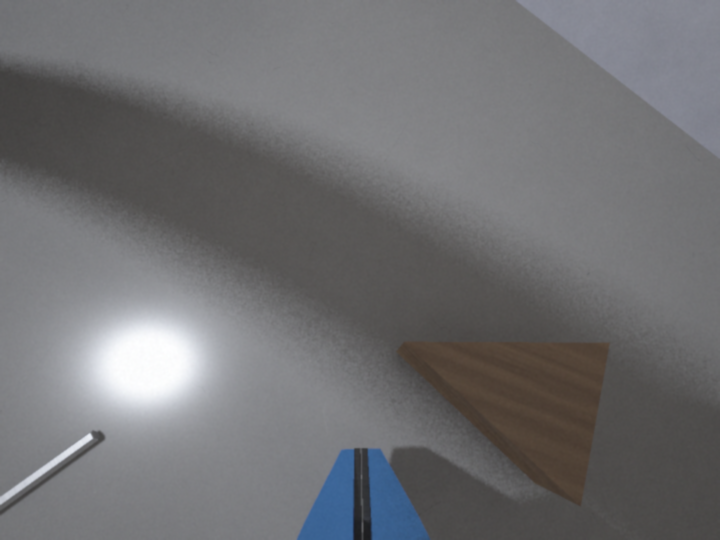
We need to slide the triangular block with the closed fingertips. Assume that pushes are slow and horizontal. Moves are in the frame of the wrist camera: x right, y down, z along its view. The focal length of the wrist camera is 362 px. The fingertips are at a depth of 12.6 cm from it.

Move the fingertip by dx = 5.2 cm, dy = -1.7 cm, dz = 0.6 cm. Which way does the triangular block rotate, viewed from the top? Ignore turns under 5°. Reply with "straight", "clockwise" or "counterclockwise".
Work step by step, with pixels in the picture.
The push goes from [361, 459] to [502, 404].
In the picture, it goes mostly right.
The center of mass is at [511, 392]. Projected to the push's height, it's at [524, 392].
The push's line passes through the center of mass.
Pushing right, through the center of mass, slides it with almost no turn.
Answer: straight

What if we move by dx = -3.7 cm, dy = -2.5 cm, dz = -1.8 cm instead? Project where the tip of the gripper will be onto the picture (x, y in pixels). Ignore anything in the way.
[237, 408]

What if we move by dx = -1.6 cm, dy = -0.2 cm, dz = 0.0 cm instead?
[314, 455]

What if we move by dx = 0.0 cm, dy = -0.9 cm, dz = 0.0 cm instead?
[361, 433]

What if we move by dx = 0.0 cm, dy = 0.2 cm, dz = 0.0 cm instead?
[361, 465]
